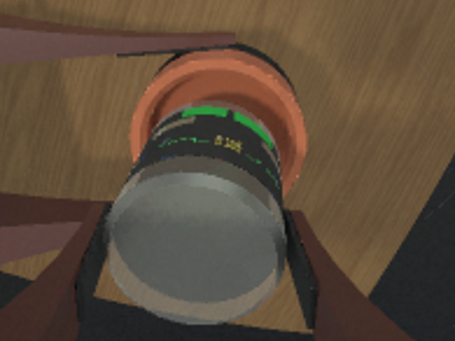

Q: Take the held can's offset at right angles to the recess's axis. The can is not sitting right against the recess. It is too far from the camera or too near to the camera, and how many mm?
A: Too far from the camera, by 3 mm.
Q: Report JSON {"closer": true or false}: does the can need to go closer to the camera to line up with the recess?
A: {"closer": true}
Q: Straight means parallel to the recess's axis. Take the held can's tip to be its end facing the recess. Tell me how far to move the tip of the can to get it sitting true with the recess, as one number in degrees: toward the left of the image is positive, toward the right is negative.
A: 2°
